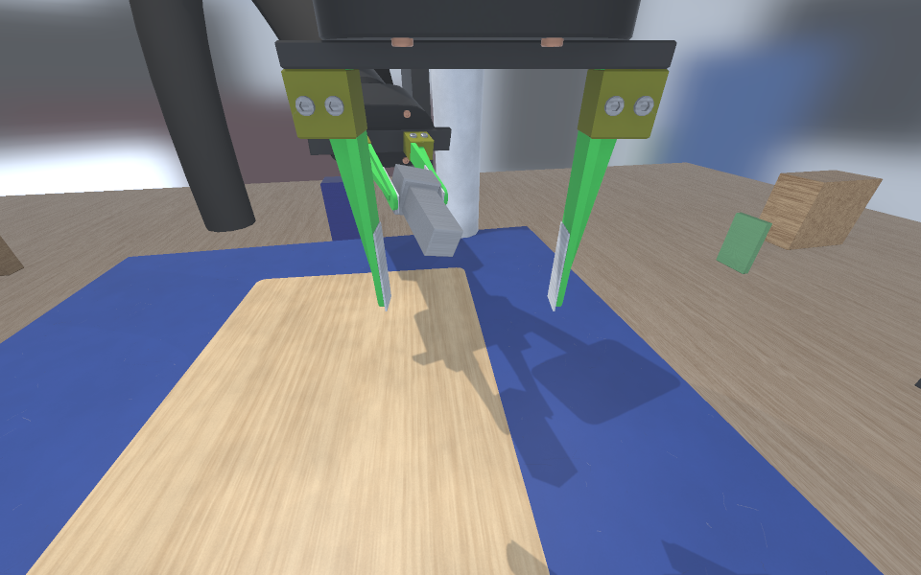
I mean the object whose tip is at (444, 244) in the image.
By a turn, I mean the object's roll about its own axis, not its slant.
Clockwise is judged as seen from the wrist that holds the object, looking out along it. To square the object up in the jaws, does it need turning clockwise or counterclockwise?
Clockwise

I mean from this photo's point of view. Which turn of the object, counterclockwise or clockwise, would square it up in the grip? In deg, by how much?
Counterclockwise, 13°
